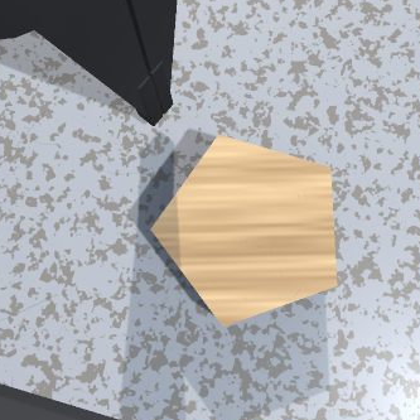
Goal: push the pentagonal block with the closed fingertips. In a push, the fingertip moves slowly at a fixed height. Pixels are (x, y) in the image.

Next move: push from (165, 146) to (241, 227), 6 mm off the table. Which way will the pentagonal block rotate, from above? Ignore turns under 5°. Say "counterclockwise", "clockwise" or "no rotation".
no rotation
